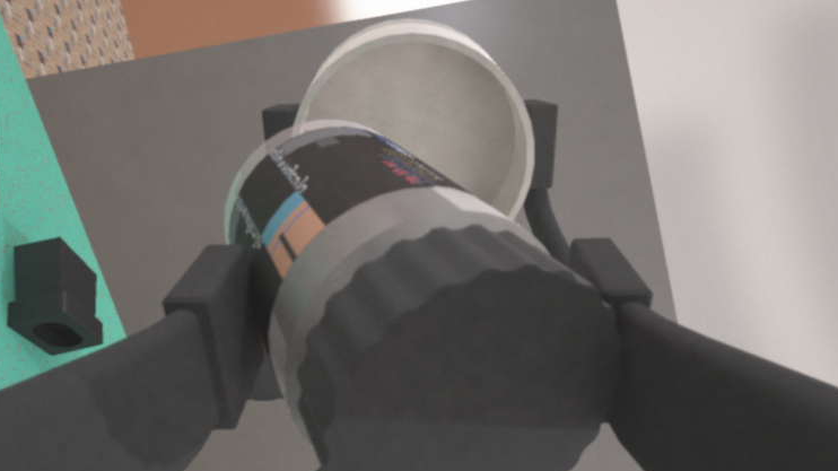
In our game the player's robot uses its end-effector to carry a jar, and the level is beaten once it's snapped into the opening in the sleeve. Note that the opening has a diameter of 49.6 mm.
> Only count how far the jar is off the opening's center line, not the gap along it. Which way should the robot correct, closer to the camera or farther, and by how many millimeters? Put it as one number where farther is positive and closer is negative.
-9 mm
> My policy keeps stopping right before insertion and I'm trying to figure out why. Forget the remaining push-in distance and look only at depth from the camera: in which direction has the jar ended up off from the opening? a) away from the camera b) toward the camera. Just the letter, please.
a
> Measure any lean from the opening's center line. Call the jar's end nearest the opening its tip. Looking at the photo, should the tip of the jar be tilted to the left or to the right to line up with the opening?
To the right.
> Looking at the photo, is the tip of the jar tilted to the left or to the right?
To the left.
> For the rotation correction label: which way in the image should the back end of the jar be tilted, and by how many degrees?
Left, 20.3°
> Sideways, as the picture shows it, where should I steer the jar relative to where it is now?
Further right
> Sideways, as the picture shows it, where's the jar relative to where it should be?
Too far left
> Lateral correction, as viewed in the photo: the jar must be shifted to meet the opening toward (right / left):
Right
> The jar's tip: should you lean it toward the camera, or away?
toward
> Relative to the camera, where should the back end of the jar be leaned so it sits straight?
Away from the camera
